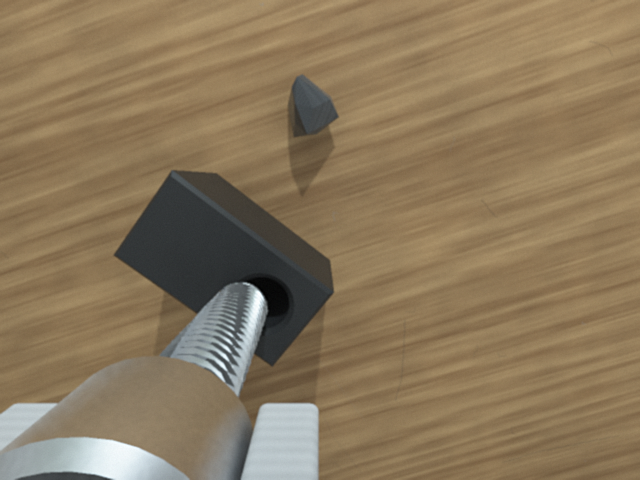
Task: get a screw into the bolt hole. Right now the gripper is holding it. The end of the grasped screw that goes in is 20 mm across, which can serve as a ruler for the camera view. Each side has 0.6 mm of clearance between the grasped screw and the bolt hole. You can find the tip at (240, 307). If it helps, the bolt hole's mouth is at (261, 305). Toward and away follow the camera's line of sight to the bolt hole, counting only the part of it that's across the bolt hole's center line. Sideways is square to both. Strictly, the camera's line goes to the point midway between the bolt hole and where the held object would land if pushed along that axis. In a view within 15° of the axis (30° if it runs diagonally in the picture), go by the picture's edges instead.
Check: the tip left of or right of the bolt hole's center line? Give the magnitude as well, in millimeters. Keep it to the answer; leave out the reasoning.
left, 6.3 mm
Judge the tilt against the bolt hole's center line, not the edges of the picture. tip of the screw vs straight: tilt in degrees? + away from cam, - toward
+4°
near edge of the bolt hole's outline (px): (274, 281)
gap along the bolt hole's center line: 2.7 mm
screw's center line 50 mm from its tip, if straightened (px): (186, 394)
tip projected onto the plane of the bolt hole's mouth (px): (242, 304)
